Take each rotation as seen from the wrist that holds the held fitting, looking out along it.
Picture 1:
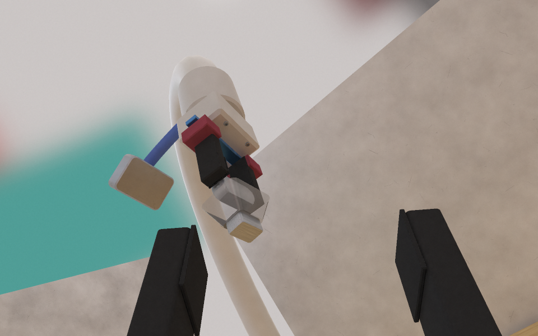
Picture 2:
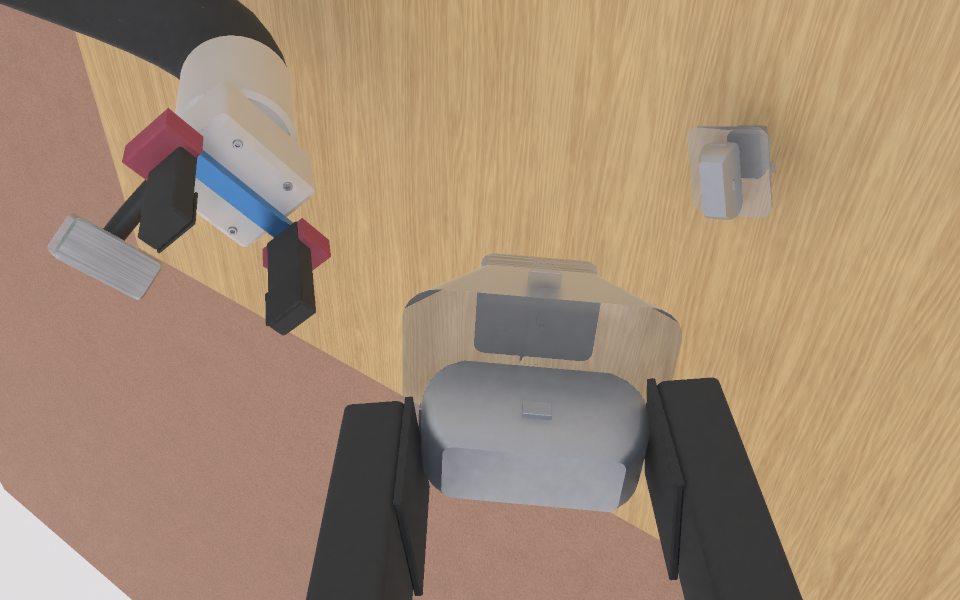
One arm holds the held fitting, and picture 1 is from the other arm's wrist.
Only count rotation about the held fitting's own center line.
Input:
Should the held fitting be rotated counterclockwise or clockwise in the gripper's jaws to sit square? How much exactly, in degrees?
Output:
8.5° counterclockwise
